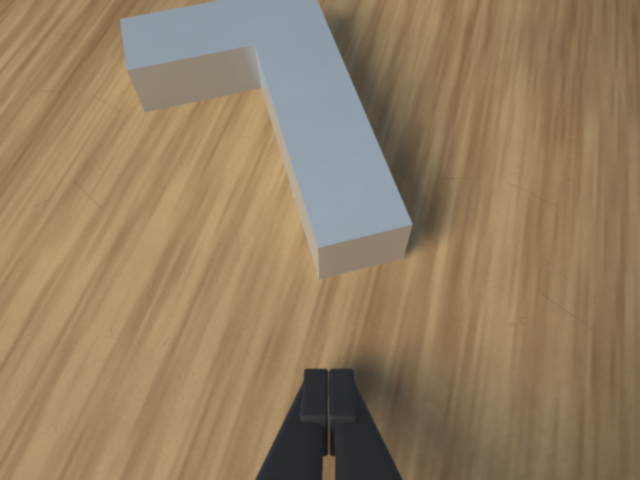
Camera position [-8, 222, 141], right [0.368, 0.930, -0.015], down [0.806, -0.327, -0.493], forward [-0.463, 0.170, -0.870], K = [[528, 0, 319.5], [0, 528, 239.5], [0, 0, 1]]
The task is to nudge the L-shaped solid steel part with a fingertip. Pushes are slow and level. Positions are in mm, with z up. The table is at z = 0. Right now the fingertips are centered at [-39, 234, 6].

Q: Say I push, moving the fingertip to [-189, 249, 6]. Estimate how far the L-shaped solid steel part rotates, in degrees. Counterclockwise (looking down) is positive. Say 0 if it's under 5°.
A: -17
